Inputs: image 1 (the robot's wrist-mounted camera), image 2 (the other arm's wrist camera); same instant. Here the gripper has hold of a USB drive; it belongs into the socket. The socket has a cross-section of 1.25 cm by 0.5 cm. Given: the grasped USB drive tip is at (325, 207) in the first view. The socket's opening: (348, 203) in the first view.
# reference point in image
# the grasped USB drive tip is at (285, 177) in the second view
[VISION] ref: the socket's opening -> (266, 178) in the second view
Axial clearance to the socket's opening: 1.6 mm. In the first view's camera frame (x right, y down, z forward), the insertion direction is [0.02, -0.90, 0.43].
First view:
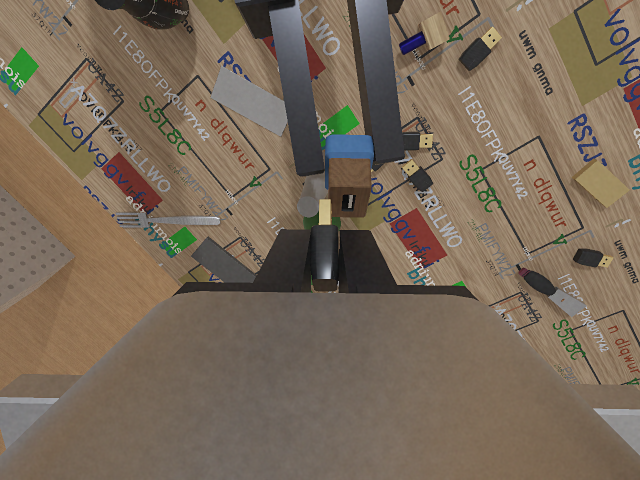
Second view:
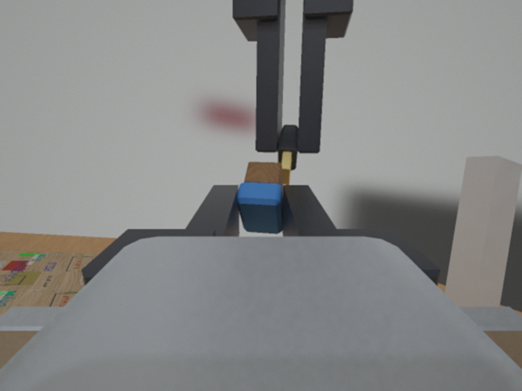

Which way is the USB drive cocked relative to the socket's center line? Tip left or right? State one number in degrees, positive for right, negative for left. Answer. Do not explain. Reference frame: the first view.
0.0
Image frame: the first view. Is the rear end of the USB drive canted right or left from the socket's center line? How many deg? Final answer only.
0.0 degrees
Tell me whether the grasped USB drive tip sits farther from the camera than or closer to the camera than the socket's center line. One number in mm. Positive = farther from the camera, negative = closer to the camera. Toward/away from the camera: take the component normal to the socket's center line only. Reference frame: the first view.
0.1
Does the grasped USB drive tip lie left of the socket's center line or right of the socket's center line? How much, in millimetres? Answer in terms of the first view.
9.0 mm left
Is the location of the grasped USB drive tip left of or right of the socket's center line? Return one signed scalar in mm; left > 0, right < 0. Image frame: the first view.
9.0
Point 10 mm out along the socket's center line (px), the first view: (348, 225)
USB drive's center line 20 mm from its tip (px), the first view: (325, 253)
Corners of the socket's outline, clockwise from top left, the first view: (342, 194), (356, 194), (353, 211), (341, 211)
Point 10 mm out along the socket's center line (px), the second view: (269, 163)
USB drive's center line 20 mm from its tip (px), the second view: (288, 149)
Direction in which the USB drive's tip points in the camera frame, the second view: [-0.14, 0.78, -0.61]
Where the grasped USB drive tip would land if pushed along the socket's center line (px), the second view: (284, 179)
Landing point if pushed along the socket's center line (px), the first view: (325, 203)
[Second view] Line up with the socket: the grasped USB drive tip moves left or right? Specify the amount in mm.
8.9 mm left
